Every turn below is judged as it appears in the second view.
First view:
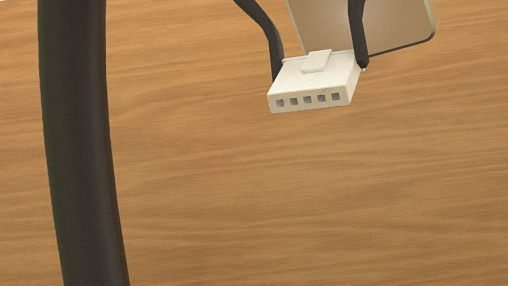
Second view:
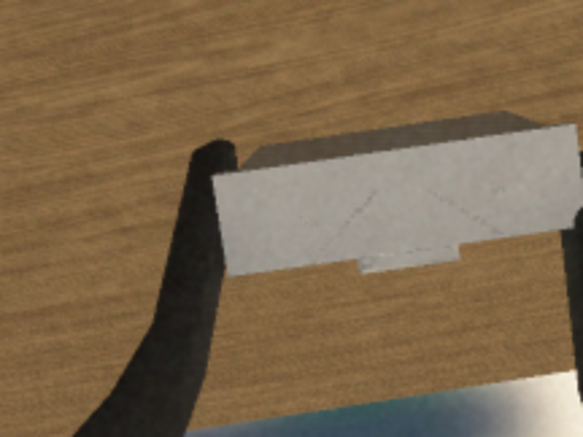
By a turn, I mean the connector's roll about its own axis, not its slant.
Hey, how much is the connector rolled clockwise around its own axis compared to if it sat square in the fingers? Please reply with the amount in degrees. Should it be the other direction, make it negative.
-10

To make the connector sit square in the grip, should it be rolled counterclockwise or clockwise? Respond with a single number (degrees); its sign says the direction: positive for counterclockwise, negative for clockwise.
-10
